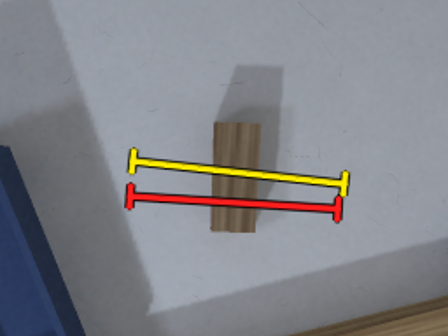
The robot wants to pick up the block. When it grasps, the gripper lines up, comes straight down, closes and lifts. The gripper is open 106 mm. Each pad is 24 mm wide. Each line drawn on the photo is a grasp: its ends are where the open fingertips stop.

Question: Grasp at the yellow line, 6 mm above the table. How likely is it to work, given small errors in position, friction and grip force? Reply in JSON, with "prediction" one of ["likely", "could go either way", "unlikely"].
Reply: {"prediction": "likely"}
